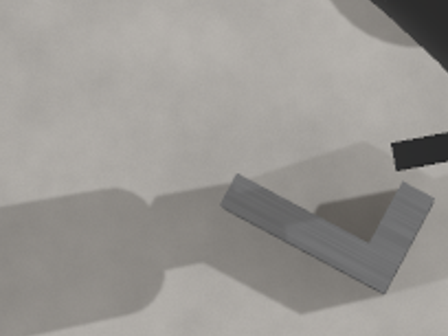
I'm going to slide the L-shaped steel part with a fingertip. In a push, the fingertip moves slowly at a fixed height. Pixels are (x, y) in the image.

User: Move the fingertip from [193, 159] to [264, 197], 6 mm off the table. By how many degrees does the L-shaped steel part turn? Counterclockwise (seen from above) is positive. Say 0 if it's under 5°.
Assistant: 0
